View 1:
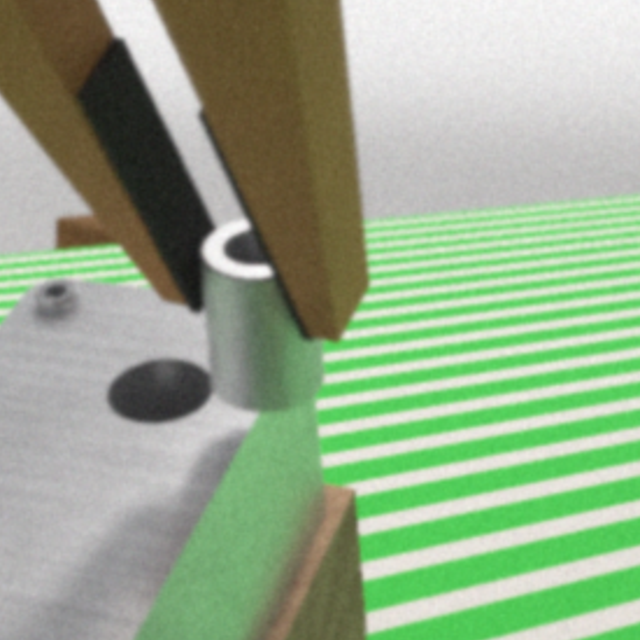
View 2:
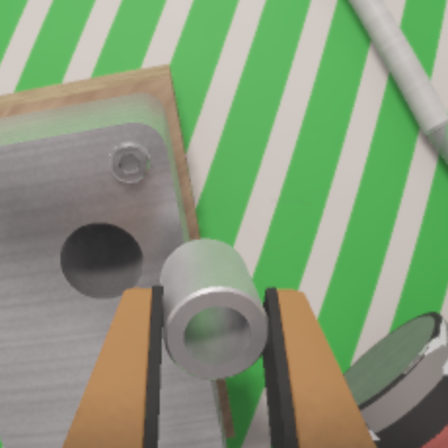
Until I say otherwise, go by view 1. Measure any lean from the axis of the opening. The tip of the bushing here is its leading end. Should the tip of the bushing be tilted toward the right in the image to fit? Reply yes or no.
yes

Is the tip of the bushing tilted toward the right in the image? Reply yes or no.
no

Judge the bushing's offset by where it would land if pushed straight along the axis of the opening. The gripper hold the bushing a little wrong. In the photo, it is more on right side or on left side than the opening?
Right side

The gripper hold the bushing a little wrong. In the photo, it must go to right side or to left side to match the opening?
Left side

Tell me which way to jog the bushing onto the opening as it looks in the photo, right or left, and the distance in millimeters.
Left, 12.2 millimeters

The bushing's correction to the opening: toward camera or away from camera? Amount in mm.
Away from camera, 8.8 mm.

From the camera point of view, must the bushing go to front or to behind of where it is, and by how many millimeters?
To behind, 8.8 mm

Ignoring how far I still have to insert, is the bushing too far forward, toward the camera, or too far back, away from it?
It's too far forward.
